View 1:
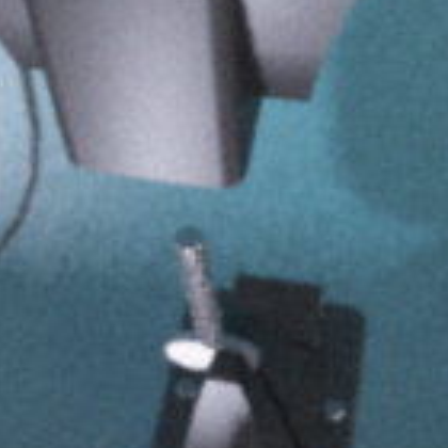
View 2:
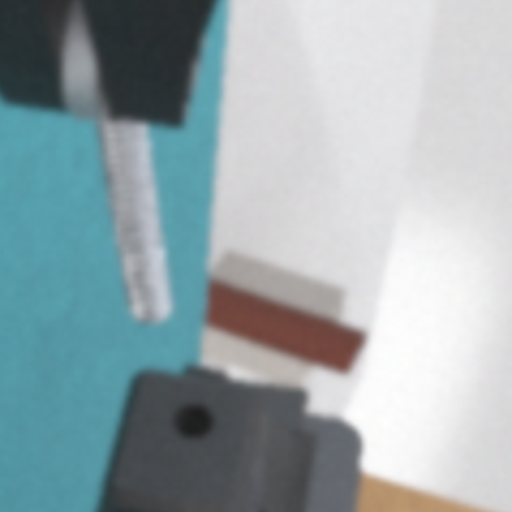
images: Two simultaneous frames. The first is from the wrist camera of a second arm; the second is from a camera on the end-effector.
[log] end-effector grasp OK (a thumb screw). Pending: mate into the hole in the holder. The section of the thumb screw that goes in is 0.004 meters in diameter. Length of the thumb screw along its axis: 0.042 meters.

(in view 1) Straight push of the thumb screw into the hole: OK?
Not yet. Move the thumb screw 2.6 mm left and 2.2 mm to the near side. Then slide it straight in.
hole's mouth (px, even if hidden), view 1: x=146, y=127
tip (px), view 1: x=189, y=237
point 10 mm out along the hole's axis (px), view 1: x=157, y=184
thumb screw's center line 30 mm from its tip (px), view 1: x=209, y=335
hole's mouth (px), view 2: x=193, y=421
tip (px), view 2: x=149, y=307
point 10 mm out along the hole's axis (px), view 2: x=189, y=377
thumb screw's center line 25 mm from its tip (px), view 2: x=121, y=134
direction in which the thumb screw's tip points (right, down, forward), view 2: [0.02, 0.76, 0.65]
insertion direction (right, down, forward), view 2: [0.00, 0.77, 0.64]
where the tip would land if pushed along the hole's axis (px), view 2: x=164, y=429
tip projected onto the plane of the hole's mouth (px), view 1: x=169, y=108
